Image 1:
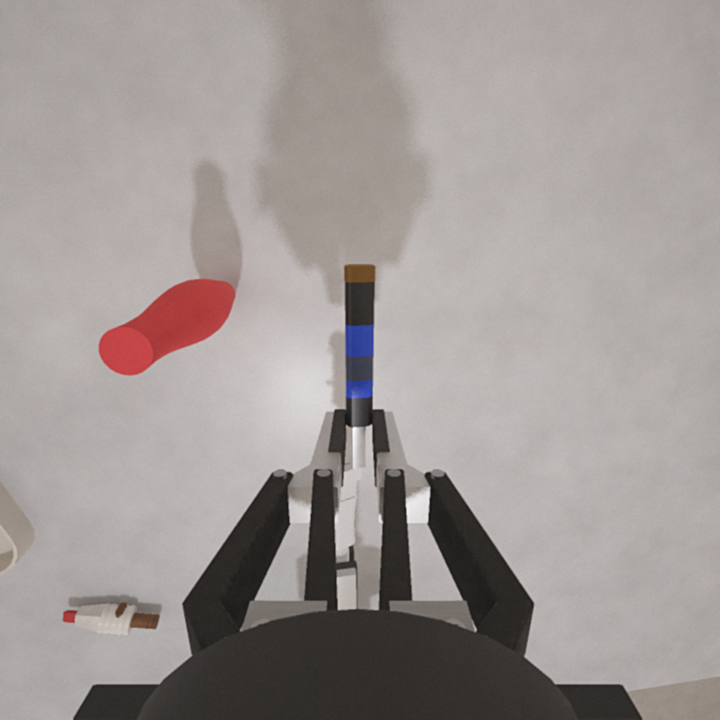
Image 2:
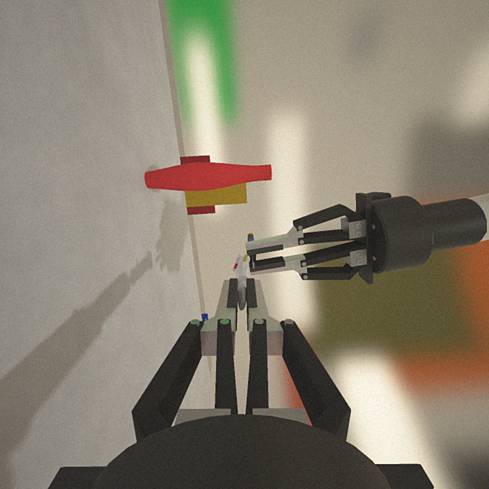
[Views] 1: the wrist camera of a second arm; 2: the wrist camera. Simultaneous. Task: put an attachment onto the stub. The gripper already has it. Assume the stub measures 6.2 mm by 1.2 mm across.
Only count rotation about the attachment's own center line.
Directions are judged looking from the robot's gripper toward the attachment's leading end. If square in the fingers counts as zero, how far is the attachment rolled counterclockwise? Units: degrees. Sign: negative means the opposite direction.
-22.2
